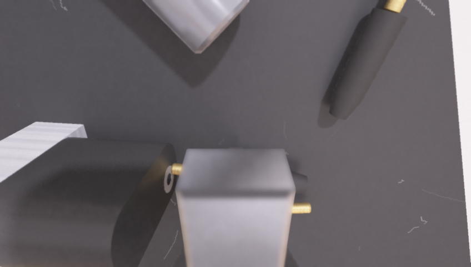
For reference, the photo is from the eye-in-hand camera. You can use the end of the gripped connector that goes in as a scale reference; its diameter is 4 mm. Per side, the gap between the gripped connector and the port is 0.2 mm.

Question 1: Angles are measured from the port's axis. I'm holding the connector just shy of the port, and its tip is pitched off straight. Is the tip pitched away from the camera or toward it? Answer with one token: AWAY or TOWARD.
TOWARD
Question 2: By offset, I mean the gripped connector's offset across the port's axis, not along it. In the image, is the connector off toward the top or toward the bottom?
Top
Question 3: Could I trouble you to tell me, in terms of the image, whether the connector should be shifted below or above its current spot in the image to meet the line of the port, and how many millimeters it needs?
Below, 4 mm
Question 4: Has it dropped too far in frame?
No
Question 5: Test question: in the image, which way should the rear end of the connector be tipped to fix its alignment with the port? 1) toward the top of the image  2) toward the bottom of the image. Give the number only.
1
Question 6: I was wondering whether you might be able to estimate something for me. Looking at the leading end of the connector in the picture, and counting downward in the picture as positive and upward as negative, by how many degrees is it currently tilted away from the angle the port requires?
-2°
